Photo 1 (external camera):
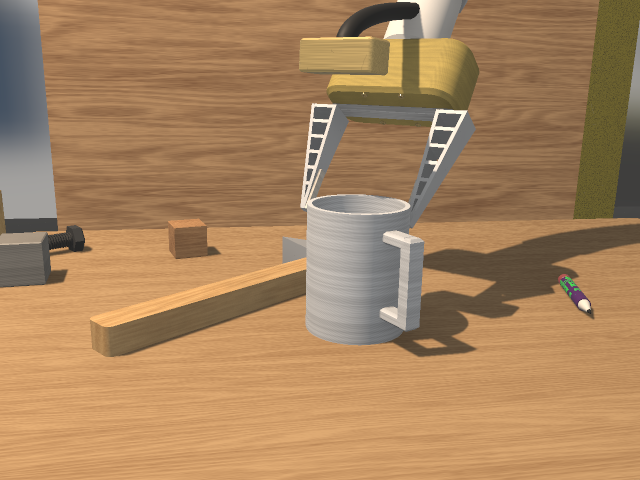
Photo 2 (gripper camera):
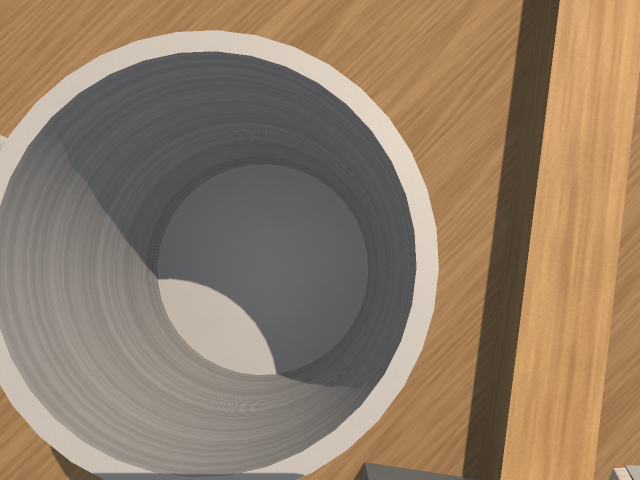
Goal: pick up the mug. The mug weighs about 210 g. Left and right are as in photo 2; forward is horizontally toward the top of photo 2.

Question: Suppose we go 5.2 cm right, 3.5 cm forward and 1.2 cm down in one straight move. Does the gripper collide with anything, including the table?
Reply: Yes.
